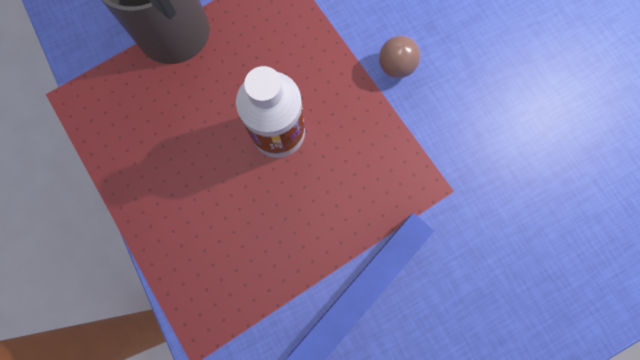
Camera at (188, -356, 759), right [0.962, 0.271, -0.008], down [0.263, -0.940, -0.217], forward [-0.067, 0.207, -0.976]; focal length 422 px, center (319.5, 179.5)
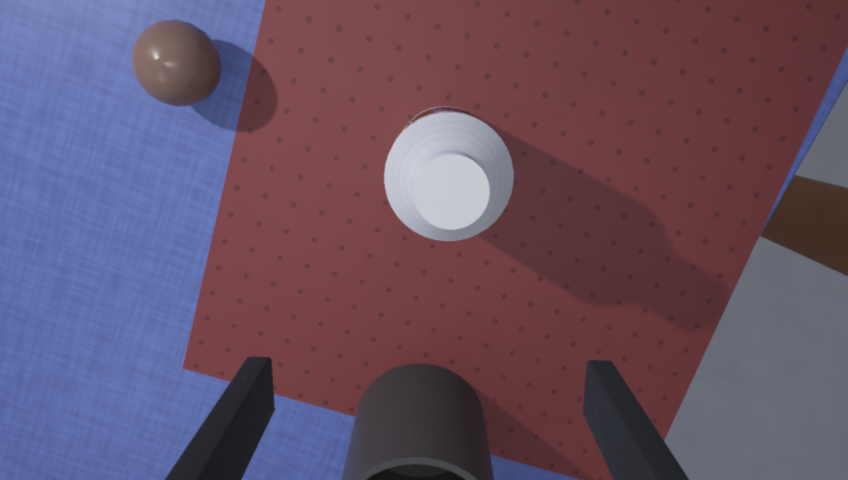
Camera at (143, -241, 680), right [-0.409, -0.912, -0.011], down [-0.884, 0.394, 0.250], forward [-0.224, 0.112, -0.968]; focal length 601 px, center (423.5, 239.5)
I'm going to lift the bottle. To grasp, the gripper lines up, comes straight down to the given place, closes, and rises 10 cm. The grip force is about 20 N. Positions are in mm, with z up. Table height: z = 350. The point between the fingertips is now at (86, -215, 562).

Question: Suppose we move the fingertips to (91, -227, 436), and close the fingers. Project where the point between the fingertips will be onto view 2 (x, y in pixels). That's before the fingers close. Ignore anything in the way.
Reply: (451, 217)

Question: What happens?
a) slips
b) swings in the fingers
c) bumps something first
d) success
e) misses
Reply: a

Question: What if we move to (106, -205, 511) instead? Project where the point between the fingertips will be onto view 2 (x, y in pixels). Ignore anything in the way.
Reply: (371, 255)

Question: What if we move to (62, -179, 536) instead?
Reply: (345, 458)

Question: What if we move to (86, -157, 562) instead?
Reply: (197, 476)

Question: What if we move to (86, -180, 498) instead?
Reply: (332, 329)

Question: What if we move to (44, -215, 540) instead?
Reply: (492, 474)
